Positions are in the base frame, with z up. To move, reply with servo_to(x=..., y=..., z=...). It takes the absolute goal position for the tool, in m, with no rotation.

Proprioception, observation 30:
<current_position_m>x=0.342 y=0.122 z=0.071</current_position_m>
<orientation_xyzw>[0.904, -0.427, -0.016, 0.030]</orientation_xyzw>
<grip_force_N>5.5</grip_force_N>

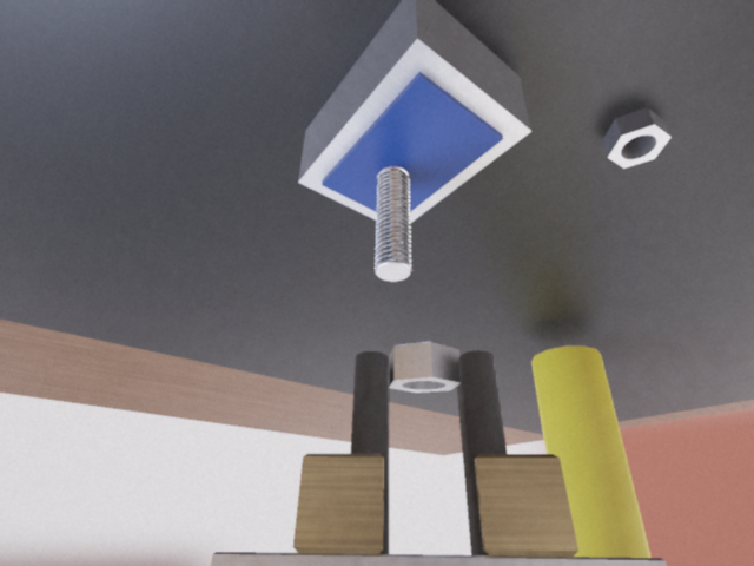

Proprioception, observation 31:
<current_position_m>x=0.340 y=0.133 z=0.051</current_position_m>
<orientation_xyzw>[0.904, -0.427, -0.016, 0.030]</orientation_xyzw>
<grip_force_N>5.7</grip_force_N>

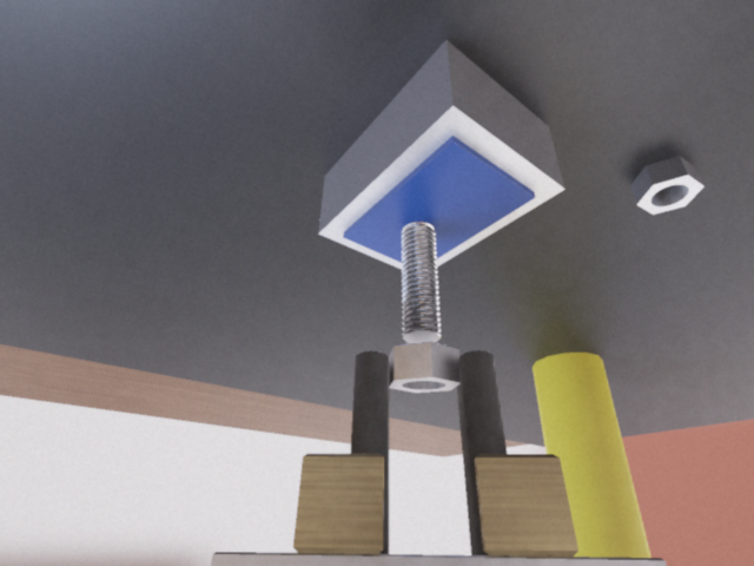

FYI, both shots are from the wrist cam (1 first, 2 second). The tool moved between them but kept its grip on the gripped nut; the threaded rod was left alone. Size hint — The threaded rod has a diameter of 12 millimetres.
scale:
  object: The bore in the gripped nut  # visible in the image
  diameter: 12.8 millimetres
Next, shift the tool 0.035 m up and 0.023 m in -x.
servo_to(x=0.317, y=0.133, z=0.086)
